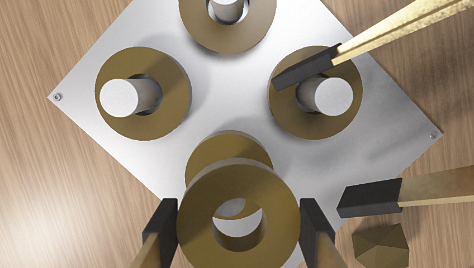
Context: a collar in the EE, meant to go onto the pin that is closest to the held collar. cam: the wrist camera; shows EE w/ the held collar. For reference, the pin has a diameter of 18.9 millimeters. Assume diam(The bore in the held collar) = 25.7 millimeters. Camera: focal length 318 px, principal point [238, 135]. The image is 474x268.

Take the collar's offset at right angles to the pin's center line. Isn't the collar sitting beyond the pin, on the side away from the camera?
Yes

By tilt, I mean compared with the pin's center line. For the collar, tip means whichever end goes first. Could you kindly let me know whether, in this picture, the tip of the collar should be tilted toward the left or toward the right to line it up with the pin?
The tip should be tilted toward the right.

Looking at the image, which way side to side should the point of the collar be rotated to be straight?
Right

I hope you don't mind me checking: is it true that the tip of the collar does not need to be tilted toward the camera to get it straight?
No

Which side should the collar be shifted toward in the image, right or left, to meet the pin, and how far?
Left, 5.3 mm
